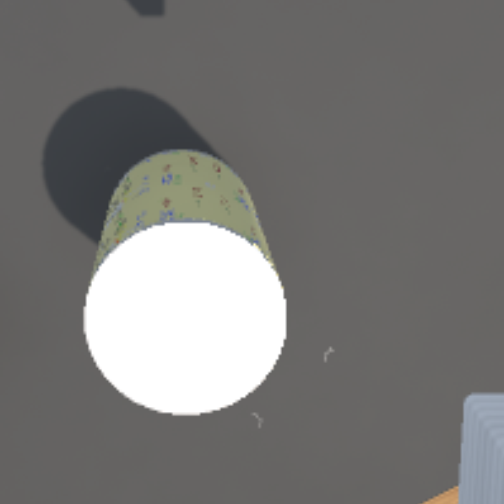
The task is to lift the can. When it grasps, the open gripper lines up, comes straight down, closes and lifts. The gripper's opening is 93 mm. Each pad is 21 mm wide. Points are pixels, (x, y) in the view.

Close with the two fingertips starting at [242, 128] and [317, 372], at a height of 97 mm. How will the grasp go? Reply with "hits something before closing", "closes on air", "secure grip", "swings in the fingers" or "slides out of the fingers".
slides out of the fingers
